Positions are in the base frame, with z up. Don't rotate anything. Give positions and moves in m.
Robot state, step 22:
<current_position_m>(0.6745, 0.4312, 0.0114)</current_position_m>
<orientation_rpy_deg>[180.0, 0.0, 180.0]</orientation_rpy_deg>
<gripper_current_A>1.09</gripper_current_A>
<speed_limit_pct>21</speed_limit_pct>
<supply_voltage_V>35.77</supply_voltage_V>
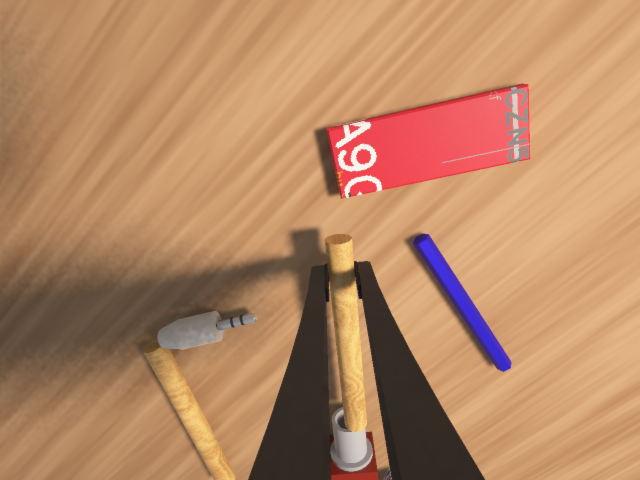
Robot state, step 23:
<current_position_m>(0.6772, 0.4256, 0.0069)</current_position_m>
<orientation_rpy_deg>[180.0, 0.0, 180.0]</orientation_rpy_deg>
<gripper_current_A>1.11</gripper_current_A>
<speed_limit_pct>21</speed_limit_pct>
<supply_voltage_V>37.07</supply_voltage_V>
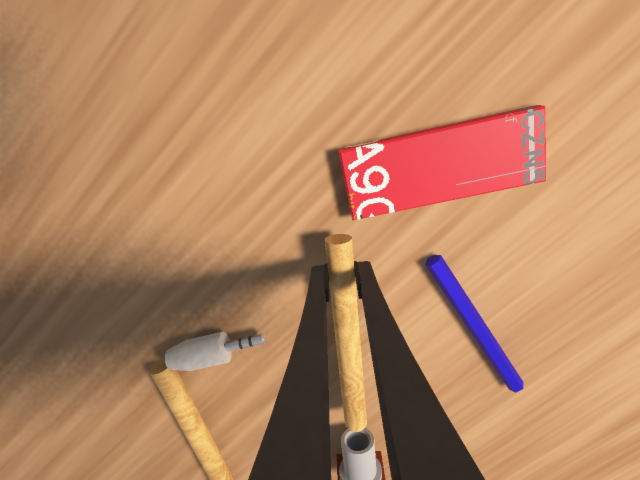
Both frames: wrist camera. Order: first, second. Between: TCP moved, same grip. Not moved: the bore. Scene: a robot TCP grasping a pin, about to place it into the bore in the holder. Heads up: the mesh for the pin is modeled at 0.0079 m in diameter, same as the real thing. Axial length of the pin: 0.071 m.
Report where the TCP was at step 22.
(0.6745, 0.4312, 0.0114)
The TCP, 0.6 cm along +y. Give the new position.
(0.6772, 0.4316, 0.0069)
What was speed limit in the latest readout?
21%
